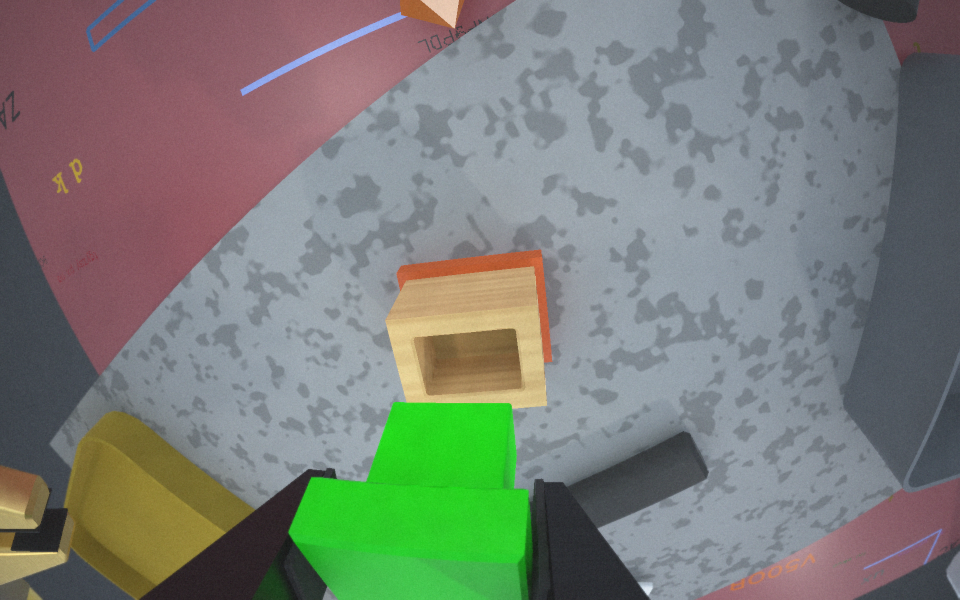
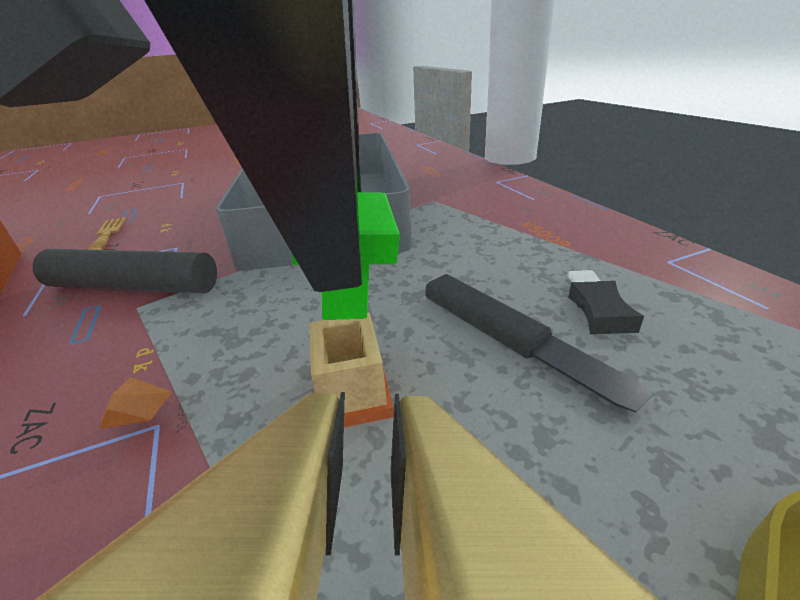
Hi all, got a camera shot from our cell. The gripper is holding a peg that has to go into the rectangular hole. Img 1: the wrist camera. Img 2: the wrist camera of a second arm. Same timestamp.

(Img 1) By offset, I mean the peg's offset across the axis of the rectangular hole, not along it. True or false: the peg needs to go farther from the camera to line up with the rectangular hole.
False
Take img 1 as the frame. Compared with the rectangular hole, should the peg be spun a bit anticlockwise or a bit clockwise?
anticlockwise
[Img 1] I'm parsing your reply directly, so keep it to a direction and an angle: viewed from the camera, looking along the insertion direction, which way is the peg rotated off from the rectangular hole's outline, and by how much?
clockwise 3°
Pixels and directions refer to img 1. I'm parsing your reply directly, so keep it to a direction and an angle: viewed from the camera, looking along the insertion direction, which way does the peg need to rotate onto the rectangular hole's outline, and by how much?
counterclockwise 3°
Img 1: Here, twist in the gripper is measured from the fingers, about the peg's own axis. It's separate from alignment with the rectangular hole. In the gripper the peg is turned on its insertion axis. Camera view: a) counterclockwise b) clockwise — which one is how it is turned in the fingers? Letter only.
a
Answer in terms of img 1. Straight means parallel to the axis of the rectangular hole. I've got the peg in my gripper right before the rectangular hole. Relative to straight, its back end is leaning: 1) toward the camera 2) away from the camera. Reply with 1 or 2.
2
